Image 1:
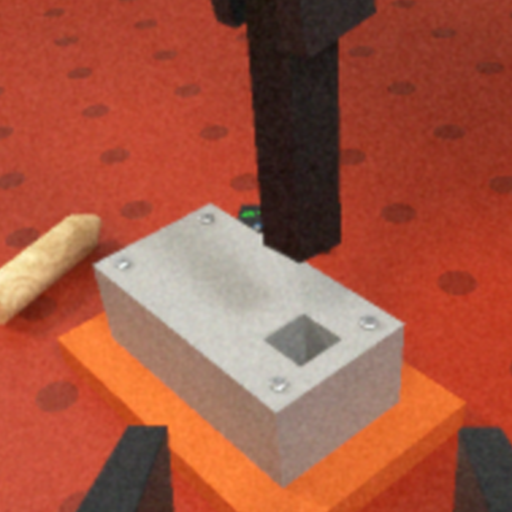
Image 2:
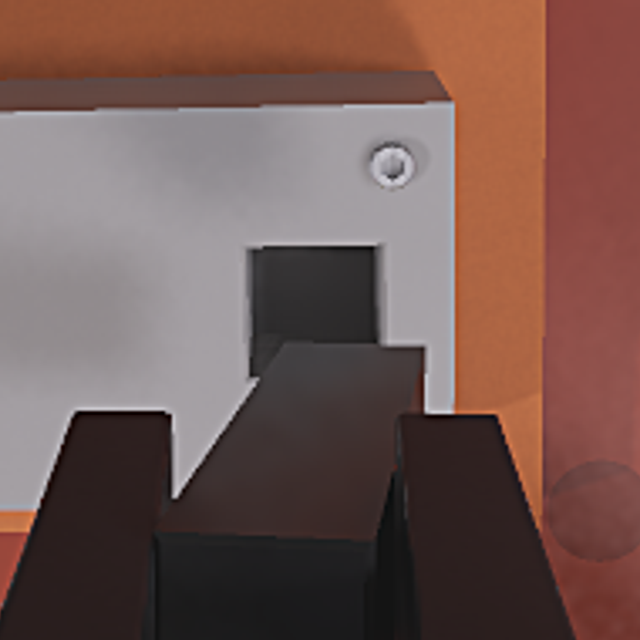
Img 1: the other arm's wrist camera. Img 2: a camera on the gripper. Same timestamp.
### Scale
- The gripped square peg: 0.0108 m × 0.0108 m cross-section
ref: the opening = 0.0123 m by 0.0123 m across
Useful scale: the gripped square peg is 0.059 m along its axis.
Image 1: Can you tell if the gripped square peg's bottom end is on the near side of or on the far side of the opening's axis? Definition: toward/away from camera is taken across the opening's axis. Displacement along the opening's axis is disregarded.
near side
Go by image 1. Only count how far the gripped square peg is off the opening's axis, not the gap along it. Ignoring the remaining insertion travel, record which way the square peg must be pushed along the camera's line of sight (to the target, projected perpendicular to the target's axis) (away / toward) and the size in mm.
Away, 3 mm
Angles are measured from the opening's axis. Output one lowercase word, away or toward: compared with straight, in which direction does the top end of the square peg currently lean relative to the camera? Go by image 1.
away
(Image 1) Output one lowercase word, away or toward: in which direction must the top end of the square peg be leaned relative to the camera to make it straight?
toward
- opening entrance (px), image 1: (302, 338)
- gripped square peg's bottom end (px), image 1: (301, 246)
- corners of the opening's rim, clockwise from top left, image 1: (263, 338), (303, 312), (342, 338), (300, 365)
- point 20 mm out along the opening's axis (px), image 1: (298, 265)
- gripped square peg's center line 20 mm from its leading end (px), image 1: (297, 148)
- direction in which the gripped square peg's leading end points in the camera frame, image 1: [0.08, 0.81, 0.58]
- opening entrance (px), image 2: (314, 312)
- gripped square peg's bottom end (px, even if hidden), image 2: (354, 411)
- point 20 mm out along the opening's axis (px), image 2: (317, 370)
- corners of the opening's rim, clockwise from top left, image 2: (245, 247), (382, 245), (382, 377), (248, 378)
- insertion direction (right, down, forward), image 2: [0.08, -0.20, 0.98]
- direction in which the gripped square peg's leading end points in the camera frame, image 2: [0.19, -0.11, 0.98]
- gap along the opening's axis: 27 mm
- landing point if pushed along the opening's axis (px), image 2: (345, 327)
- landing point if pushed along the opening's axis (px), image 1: (306, 347)
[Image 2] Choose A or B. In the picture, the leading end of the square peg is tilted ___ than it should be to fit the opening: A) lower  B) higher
A
